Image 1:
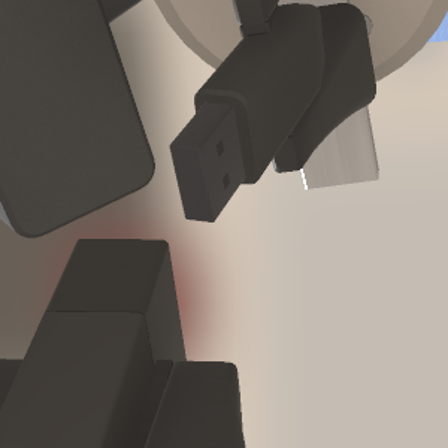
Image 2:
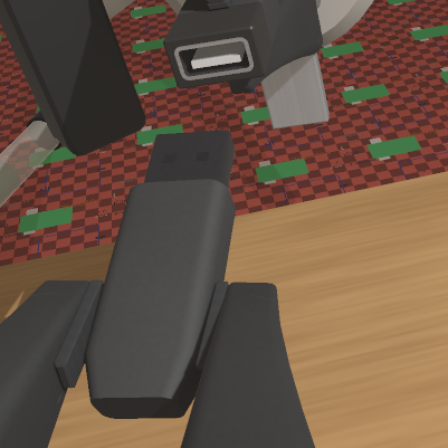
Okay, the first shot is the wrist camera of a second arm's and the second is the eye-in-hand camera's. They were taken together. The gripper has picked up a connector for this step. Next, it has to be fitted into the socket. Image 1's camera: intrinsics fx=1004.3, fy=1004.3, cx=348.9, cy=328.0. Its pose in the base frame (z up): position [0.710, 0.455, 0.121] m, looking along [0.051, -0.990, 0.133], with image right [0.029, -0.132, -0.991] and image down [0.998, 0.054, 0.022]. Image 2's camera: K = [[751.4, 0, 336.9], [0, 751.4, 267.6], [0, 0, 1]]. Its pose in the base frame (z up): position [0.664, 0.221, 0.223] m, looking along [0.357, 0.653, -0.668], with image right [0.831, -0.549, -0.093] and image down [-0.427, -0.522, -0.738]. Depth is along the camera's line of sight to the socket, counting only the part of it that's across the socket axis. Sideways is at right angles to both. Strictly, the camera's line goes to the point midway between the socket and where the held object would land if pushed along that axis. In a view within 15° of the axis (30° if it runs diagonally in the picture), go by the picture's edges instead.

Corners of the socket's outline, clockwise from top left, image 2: (177, 51), (243, 40), (250, 67), (185, 77)
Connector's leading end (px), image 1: (191, 185)
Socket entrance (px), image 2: (214, 59)
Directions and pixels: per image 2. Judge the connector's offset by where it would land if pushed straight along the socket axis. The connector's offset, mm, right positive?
2.1 mm
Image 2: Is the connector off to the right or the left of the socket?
It's off to the right.
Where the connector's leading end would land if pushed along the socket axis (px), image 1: (151, 312)
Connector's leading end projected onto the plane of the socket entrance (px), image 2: (223, 66)
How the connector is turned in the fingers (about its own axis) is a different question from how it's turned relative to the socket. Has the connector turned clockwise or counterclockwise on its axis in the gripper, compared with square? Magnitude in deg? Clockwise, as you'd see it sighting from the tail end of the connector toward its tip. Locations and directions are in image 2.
6° counterclockwise
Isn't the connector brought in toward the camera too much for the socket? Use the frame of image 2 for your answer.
No
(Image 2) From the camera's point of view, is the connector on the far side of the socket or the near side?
The far side
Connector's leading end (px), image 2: (196, 141)
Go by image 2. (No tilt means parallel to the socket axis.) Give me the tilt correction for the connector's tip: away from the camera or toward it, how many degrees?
Away from the camera, 15°
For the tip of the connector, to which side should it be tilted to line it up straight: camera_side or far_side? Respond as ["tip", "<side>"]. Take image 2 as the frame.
["tip", "far_side"]
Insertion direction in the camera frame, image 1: [-0.04, 0.62, -0.78]
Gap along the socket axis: 28.0 mm
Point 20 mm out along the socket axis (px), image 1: (166, 208)
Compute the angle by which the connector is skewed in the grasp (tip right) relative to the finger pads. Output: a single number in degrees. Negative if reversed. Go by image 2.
1
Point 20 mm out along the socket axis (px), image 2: (194, 108)
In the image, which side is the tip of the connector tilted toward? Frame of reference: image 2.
Left
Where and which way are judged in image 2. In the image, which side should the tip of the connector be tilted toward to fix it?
Right
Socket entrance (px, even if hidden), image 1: (134, 302)
